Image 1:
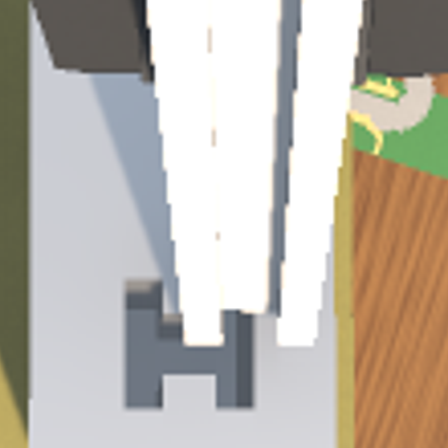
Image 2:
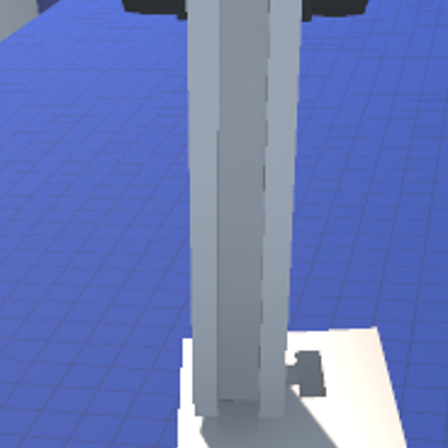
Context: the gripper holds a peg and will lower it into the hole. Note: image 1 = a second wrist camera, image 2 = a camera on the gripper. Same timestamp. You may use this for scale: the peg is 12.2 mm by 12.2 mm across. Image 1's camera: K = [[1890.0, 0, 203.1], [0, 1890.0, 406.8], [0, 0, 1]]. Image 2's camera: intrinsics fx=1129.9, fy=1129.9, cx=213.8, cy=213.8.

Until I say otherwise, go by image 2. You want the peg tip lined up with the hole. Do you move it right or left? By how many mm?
right, 5.9 mm

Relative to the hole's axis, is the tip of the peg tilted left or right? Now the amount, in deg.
left, 3.9 deg

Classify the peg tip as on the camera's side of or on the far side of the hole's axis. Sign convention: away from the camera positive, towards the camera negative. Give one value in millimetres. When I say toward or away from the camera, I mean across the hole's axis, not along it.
-5.6

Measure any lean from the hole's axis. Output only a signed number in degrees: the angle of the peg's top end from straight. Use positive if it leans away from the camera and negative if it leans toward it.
-9.3

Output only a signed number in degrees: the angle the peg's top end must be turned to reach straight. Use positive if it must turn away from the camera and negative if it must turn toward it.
9.3
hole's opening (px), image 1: (189, 344)
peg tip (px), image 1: (250, 285)
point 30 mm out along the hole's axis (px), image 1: (204, 309)
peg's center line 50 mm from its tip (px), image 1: (253, 85)
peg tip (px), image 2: (238, 390)
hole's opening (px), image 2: (279, 375)
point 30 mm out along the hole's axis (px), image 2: (269, 183)
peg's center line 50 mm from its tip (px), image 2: (243, 65)
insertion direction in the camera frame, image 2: [0.07, 0.91, 0.41]
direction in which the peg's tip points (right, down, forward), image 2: [0.00, 0.84, 0.55]
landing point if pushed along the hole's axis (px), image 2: (239, 398)
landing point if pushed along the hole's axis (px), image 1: (249, 287)
